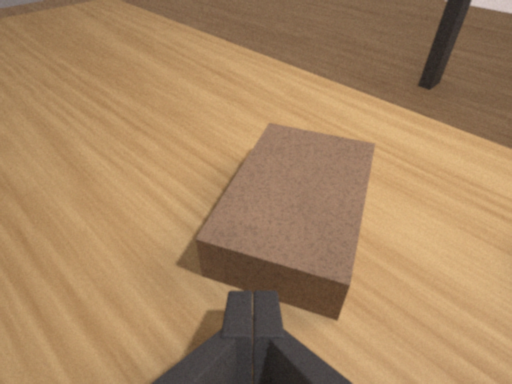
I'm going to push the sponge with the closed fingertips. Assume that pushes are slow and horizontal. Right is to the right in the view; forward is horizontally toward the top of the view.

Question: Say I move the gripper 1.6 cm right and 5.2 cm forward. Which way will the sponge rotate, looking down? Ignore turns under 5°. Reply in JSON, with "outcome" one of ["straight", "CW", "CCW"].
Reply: {"outcome": "straight"}
